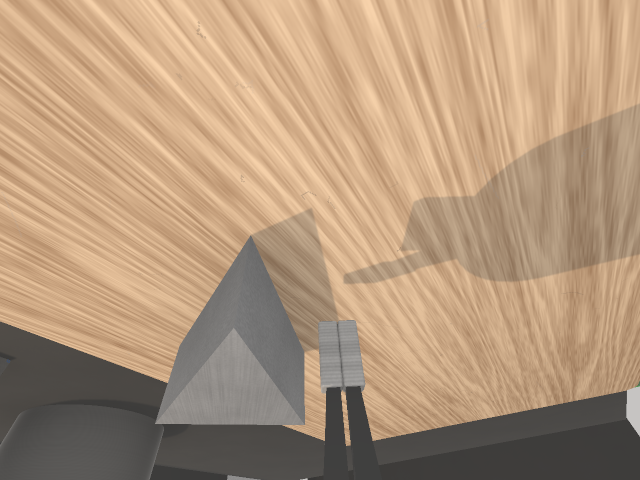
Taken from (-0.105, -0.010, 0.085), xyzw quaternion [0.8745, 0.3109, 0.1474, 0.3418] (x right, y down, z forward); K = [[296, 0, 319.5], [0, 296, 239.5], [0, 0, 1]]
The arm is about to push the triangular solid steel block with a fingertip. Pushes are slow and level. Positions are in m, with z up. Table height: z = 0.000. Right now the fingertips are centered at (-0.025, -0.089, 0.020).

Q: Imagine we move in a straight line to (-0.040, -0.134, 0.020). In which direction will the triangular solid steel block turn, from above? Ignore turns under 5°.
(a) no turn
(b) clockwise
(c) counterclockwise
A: a
